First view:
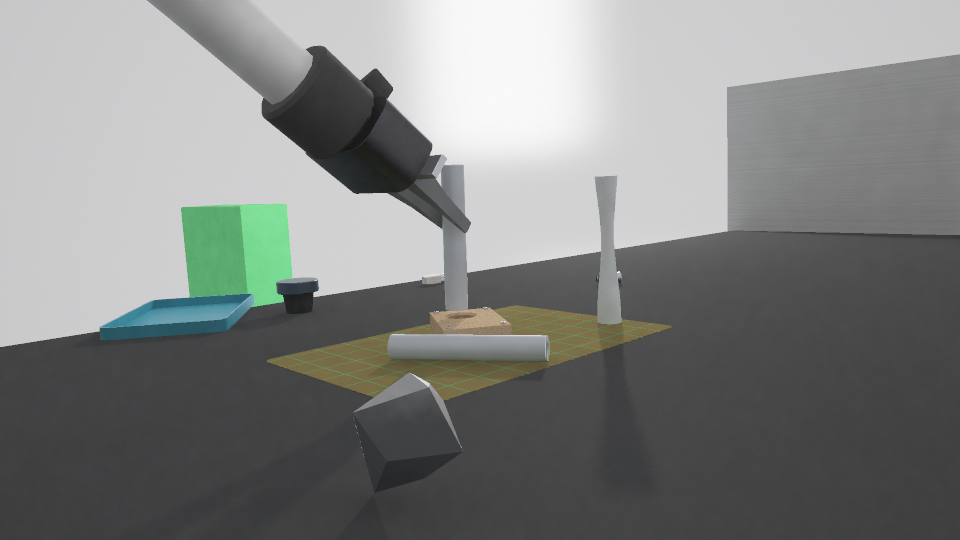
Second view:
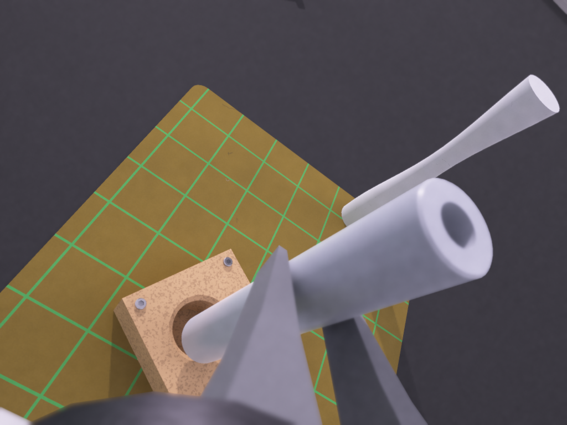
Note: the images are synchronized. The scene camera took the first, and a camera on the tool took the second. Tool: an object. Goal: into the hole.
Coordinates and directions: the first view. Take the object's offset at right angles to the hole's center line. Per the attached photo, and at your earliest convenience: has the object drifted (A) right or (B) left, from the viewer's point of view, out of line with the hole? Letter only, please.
B
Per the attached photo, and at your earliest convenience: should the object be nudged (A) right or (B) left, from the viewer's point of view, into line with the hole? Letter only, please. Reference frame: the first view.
A
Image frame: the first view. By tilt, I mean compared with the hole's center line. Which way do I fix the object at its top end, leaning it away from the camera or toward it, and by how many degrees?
Away from the camera, 2°
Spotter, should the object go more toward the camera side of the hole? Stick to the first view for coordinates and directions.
No
